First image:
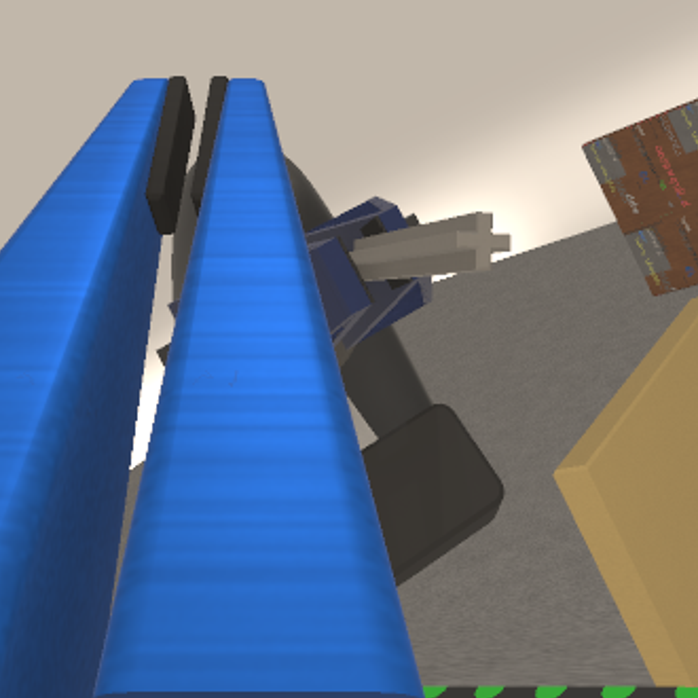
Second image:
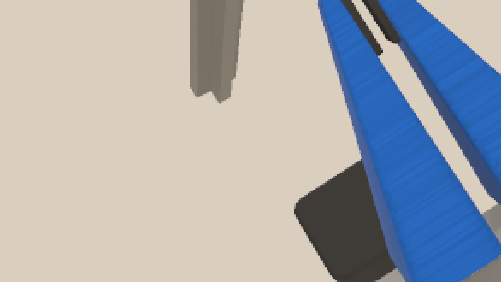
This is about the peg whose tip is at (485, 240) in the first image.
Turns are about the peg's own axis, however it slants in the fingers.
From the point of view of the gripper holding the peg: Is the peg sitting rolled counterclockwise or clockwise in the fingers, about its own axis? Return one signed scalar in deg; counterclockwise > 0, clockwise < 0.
30.4

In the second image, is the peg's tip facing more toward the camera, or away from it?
away

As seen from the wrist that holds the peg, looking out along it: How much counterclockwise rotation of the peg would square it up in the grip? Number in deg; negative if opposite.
-30.4
